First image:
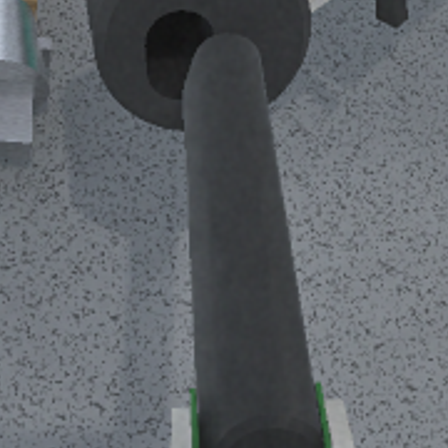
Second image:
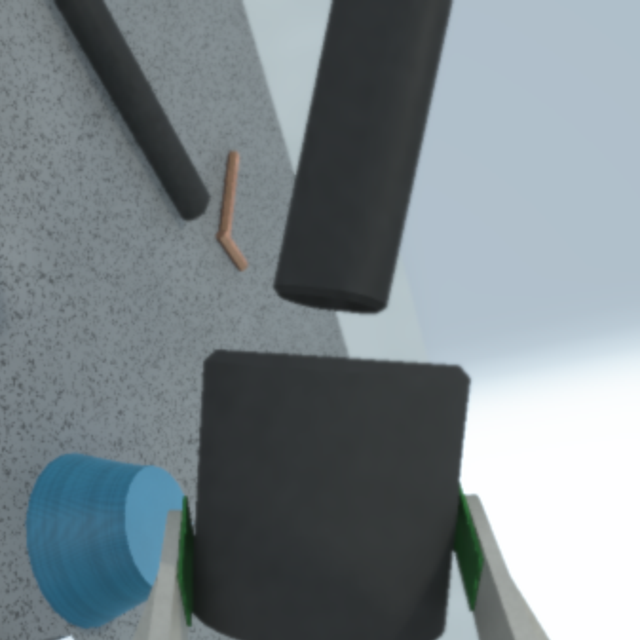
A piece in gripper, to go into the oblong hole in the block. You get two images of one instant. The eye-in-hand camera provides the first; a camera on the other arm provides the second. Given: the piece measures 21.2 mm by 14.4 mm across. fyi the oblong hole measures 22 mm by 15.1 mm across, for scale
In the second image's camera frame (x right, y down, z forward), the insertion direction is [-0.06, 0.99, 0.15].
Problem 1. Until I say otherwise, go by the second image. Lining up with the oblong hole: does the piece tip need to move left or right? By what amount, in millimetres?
1.1 mm right
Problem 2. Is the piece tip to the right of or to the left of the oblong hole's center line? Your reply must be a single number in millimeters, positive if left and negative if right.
1.1
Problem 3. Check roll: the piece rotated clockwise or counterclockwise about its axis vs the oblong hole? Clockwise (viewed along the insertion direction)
clockwise
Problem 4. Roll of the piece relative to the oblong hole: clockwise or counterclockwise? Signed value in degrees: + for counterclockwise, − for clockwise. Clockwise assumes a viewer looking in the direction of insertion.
-20
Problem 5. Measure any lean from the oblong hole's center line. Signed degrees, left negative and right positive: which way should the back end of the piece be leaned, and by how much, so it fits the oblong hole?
-8°
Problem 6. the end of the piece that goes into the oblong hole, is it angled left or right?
left
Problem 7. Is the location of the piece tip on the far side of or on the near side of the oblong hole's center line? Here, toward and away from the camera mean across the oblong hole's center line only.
near side
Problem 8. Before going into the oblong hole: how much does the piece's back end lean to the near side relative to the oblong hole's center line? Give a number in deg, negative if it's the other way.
-6
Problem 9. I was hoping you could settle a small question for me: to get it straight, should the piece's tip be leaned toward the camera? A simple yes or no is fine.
No
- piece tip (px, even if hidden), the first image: [221, 77]
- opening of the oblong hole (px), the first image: [180, 56]
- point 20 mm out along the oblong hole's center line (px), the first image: [194, 111]
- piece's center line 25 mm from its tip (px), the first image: [227, 139]
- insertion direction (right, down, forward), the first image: [-0.15, -0.76, 0.64]
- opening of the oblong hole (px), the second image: [329, 356]
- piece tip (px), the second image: [327, 303]
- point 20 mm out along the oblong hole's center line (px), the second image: [338, 246]
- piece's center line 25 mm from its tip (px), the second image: [357, 162]
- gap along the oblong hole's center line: 9.2 mm
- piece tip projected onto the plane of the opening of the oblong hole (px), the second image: [323, 356]
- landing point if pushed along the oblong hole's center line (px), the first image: [214, 53]
